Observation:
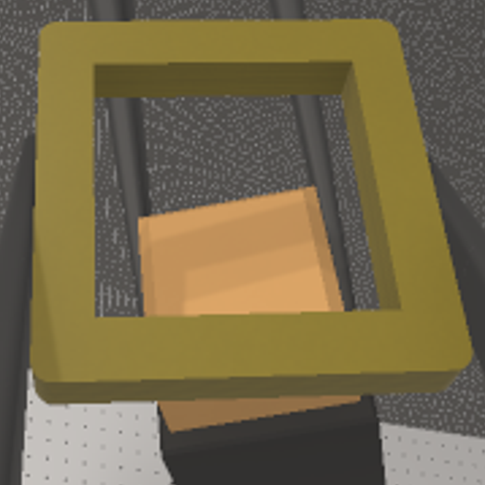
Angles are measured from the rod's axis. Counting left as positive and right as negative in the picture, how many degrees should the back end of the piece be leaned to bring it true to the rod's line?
12°
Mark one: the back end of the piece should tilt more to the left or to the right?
left
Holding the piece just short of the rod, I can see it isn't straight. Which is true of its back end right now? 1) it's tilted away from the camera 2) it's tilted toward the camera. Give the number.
2
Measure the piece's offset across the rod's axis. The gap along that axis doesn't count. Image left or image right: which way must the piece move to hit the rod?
Image left
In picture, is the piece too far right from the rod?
Yes
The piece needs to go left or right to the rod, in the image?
Left
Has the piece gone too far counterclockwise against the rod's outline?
No
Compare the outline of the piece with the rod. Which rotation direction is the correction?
Counterclockwise
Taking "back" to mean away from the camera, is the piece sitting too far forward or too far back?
too far forward
